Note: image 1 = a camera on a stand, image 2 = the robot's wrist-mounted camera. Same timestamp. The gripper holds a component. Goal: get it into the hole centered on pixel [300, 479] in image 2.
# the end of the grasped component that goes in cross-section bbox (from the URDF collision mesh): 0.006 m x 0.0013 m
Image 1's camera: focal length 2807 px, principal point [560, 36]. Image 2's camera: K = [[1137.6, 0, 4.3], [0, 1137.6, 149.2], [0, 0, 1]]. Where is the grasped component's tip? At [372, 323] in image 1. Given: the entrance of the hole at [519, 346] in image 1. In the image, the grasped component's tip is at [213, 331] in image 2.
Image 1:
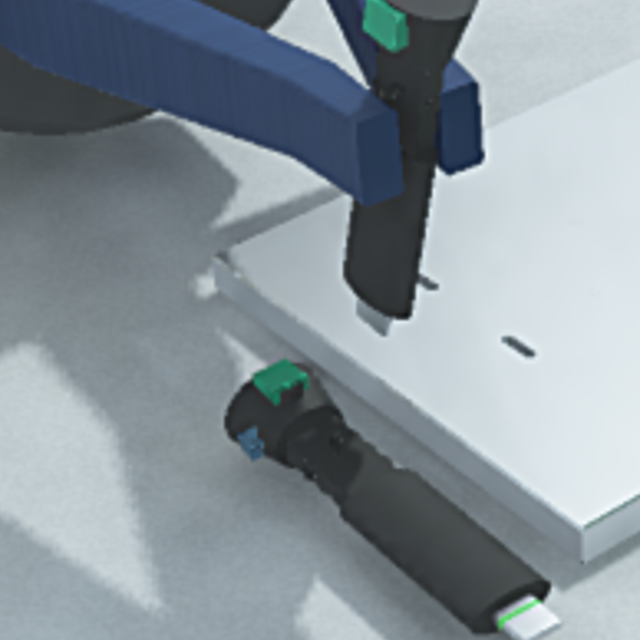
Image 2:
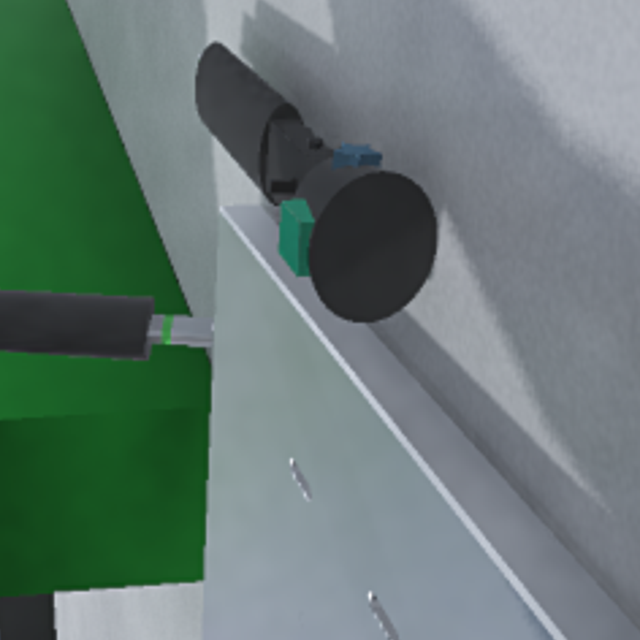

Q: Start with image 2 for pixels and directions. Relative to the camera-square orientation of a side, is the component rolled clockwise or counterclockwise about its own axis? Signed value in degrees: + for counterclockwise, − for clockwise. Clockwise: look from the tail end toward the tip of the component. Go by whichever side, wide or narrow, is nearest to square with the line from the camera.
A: -18
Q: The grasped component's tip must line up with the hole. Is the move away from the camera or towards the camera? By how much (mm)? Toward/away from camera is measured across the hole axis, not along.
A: away, 14.2 mm
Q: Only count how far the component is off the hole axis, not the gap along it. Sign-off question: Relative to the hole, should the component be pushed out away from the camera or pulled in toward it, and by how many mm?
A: Out away from the camera, 14.2 mm
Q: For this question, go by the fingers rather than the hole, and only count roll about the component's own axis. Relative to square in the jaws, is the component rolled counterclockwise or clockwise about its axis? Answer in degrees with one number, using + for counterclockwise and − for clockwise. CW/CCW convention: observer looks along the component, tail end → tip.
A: 15
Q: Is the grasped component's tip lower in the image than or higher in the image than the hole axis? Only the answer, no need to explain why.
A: higher
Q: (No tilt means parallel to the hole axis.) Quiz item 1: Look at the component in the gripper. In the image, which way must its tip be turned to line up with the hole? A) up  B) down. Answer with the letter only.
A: A
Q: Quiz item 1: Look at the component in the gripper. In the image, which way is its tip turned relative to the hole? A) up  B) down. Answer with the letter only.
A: B
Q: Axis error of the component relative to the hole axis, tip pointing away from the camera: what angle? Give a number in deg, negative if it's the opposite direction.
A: -15
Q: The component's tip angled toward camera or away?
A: toward
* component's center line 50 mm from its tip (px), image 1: [414, 44]
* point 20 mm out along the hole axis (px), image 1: [510, 224]
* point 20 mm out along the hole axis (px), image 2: [118, 492]
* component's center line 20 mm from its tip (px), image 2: [14, 320]
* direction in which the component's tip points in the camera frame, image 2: [0.98, 0.03, -0.20]
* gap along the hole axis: 11.6 mm
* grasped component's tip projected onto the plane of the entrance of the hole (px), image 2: [327, 325]
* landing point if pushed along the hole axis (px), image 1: [379, 394]
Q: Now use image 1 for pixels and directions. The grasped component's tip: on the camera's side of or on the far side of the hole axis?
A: camera's side
